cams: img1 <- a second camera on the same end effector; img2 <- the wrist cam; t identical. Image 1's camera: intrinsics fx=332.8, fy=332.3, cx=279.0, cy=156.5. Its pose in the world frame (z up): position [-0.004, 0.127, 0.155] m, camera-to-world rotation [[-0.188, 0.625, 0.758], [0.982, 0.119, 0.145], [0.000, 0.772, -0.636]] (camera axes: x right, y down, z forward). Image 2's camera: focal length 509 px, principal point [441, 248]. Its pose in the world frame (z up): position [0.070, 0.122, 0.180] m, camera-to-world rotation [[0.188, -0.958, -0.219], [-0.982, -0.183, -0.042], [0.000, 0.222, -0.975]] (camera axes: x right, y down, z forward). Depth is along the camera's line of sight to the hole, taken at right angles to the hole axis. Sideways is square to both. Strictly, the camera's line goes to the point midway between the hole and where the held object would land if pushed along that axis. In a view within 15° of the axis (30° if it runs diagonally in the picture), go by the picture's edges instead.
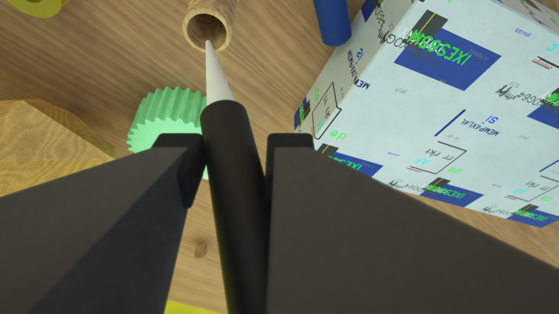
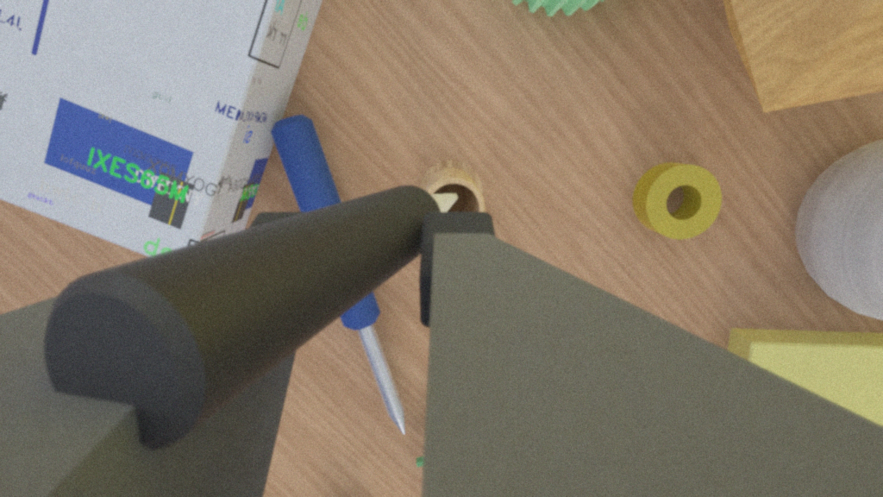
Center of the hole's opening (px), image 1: [207, 32]
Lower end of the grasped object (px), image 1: [208, 42]
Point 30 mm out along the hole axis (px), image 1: [190, 96]
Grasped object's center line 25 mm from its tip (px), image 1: [218, 93]
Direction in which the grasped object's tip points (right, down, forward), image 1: [-0.25, -0.75, 0.61]
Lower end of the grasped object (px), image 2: [454, 196]
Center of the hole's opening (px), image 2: [453, 209]
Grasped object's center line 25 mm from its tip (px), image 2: [424, 212]
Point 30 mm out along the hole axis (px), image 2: [457, 234]
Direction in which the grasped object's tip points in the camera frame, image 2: [0.25, -0.21, 0.95]
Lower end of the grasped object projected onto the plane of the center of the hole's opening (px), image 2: [454, 196]
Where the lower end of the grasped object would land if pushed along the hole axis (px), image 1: [208, 41]

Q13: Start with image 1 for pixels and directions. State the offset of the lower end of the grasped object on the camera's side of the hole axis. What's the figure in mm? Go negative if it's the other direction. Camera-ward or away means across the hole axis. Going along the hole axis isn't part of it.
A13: -3

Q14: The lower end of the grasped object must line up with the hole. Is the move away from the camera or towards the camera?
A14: Towards

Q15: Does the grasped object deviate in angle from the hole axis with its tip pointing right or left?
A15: Left

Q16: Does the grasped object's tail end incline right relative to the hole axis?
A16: Yes
